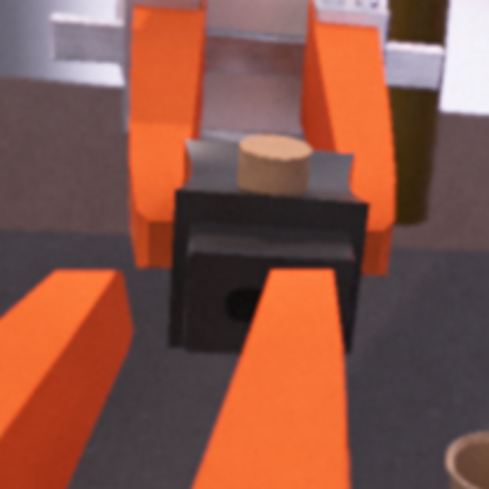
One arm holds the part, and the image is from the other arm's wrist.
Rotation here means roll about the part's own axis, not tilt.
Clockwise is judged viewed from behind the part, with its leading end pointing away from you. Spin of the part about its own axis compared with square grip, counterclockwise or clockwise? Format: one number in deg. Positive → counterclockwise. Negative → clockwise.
0.8
